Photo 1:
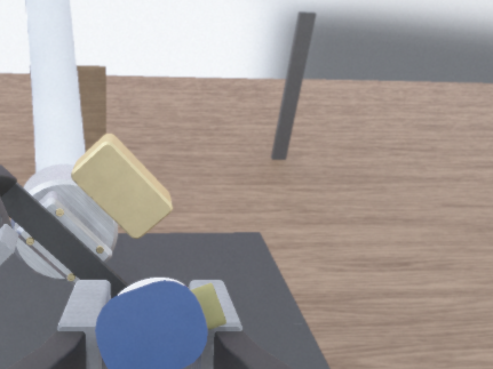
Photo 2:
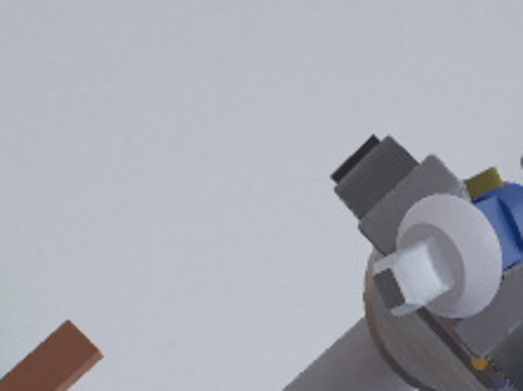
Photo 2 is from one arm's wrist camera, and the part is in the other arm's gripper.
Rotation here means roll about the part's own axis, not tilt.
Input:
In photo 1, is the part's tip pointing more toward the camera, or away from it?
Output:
Away
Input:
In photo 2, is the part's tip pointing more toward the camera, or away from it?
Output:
Toward
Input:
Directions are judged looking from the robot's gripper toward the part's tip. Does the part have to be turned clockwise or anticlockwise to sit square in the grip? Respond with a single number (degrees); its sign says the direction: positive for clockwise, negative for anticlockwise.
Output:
20
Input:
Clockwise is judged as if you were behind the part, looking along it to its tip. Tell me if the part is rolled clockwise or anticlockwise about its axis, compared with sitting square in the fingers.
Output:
Anticlockwise
